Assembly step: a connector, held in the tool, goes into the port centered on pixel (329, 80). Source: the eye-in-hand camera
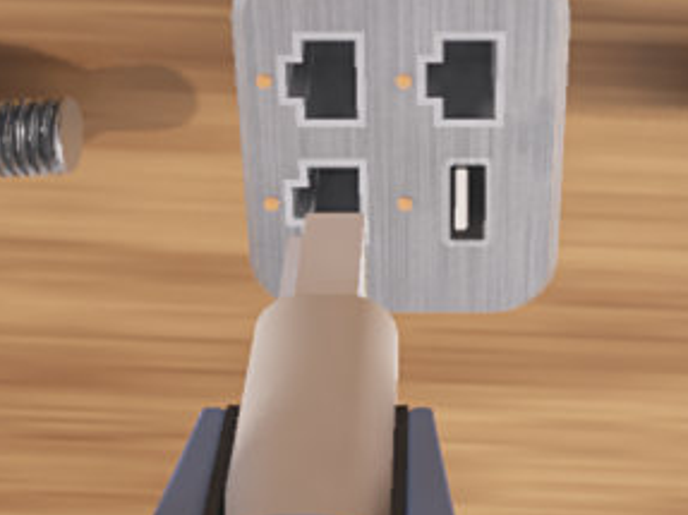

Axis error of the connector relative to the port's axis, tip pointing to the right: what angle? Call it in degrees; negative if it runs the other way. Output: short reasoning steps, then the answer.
Tip at (337, 253)
30 mm back along its center line: (315, 458)
If it were straight, that would be at (315, 458)
The difference has a component of 0.0 px to the left
At about 10.76 px/mm, that's 0.0 / 10.76 = 0.0 mm
Its back end leans asin(0.0 / 30) = 0° that way
So: 0

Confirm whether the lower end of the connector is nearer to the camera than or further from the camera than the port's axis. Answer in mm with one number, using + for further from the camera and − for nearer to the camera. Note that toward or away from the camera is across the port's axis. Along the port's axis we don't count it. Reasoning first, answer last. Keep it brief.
Tip at (337, 253), port at (329, 80)
Gap along the axis ≈ 23.8 mm
Pushed straight in, it lands at (349, 139)
Its miss has a component of 55.8 px further from the camera
Scale that way ≈ 6.53 px/mm
Offset = 55.8 / 6.53 = 8.5 mm
So: 8.5

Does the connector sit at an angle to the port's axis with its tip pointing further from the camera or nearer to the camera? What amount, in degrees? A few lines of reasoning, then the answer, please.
Tip at (337, 253)
30 mm back along its center line: (315, 458)
If it were straight, that would be at (315, 458)
The difference has a component of 0.0 px further from the camera
At about 7.97 px/mm, that's 0.0 / 7.97 = 0.0 mm
Its back end leans asin(0.0 / 30) = 0° that way
So: 0 degrees

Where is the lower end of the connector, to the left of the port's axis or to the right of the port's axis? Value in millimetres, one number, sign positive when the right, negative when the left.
3.6
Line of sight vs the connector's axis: 38 degrees
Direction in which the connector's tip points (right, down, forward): [0.00, -0.41, 0.91]
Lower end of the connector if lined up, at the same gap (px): (313, 188)
